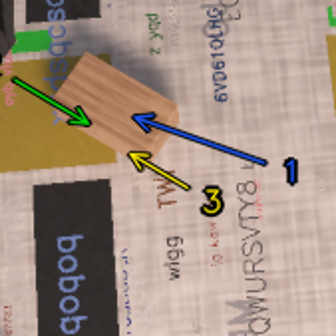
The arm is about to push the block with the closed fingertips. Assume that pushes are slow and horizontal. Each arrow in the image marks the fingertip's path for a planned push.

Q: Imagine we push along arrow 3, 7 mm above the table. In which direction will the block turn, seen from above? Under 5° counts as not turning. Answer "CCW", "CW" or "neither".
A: CW
